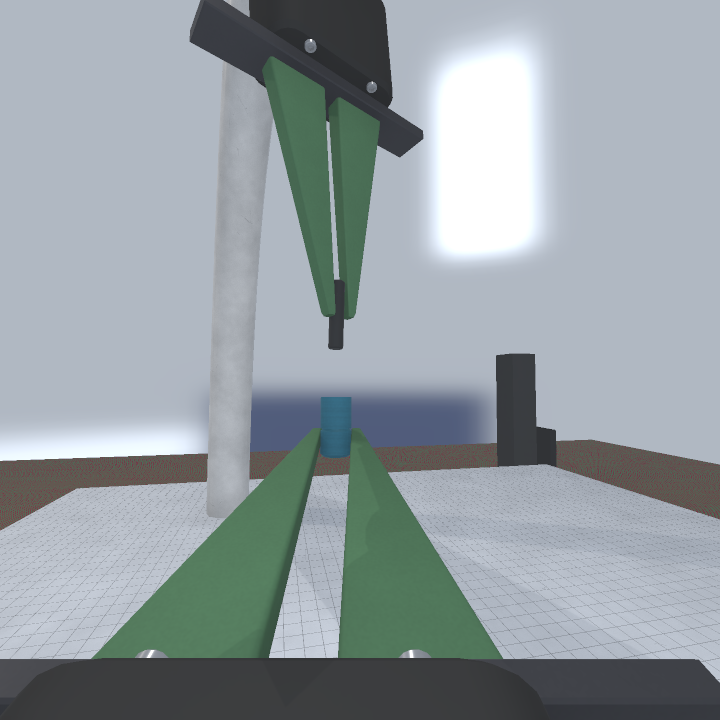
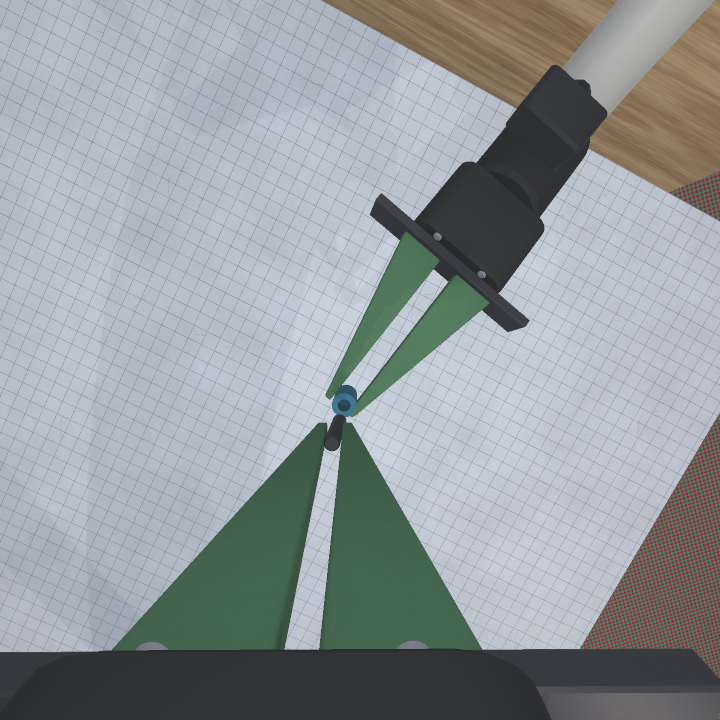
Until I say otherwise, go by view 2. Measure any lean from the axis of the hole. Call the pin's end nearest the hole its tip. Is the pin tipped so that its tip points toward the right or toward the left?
Its tip points toward the right.
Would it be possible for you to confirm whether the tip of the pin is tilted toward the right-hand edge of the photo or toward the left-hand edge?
It is tilted toward the right-hand edge.
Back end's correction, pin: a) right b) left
a
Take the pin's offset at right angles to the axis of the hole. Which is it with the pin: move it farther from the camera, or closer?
Move it closer to the camera, 2 mm.
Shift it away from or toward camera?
Toward
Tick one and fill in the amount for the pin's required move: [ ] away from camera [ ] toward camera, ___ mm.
Toward camera, 2 mm
